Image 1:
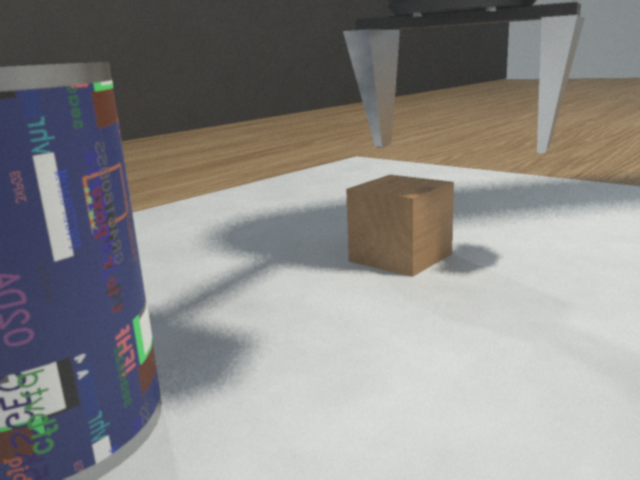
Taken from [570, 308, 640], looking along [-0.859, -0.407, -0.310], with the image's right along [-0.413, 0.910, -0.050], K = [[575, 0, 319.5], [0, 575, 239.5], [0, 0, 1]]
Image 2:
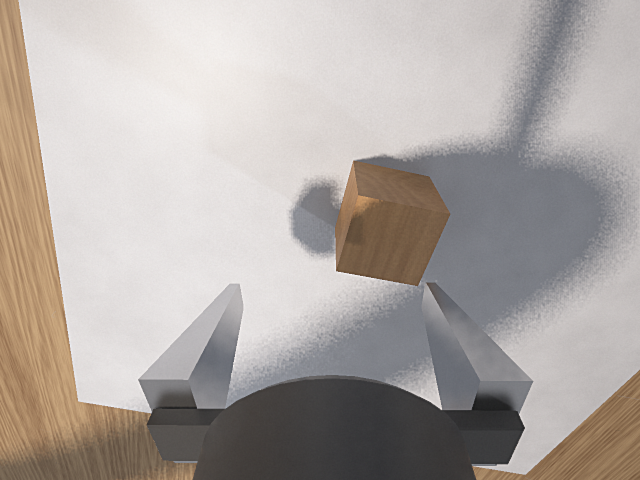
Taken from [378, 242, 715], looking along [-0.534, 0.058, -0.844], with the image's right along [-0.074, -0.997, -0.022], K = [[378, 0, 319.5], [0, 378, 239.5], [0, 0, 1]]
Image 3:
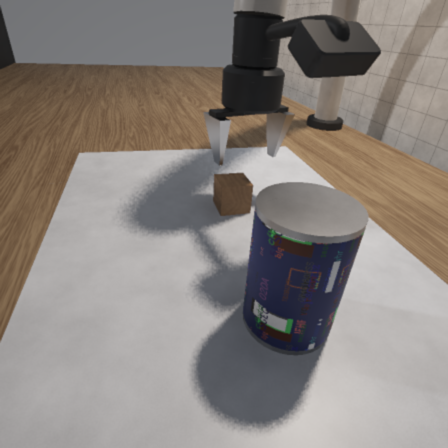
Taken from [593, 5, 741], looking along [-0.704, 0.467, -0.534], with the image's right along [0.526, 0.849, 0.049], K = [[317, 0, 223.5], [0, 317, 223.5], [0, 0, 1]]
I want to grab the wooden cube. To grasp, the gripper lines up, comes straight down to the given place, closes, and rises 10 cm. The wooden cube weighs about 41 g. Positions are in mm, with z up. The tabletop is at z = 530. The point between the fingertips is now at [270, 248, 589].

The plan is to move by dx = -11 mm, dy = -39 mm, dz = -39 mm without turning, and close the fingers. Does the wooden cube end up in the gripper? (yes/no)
yes

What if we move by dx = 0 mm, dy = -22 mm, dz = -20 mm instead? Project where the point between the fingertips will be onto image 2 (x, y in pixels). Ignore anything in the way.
[377, 265]

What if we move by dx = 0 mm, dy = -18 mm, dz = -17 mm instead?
[369, 269]

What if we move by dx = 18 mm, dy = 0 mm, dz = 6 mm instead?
[329, 270]

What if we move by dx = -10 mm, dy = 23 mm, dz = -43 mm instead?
[290, 259]

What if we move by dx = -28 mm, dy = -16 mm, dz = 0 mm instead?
[369, 338]

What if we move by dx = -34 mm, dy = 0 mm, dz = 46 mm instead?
[337, 443]

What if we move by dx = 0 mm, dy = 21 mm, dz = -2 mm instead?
[283, 294]
